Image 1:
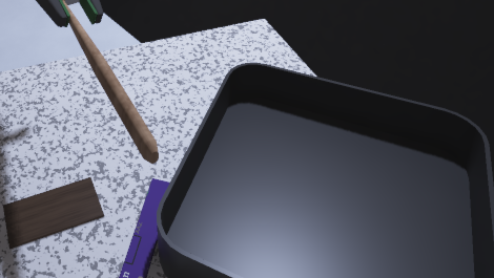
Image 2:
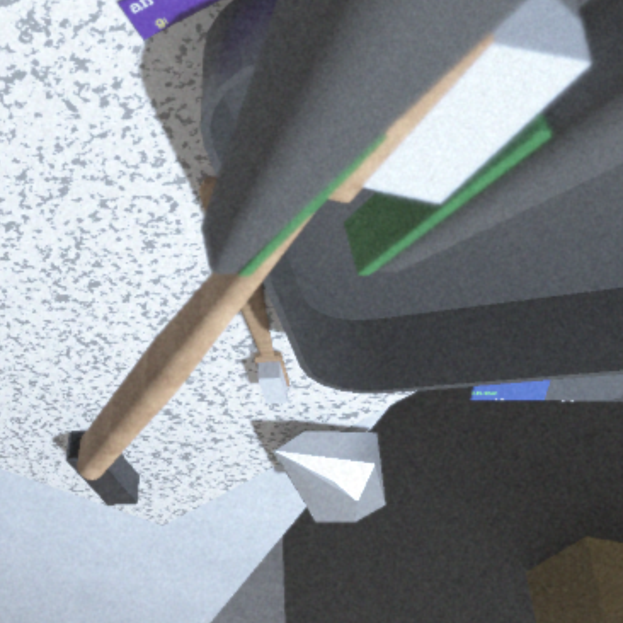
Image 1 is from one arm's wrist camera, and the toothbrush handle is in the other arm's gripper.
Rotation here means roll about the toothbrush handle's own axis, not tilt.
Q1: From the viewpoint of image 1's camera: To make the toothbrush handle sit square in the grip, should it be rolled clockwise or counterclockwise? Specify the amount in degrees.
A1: Clockwise, 16 deg

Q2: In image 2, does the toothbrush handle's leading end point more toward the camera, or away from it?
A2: Away
